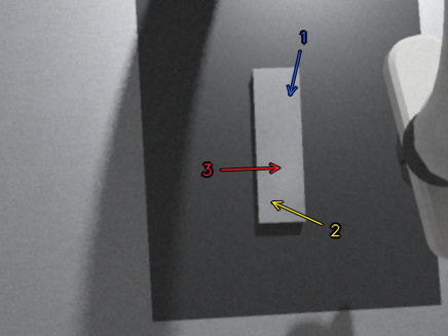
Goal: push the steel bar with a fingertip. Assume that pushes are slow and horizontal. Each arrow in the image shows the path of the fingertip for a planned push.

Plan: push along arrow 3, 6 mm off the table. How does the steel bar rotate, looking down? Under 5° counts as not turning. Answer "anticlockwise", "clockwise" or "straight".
anticlockwise
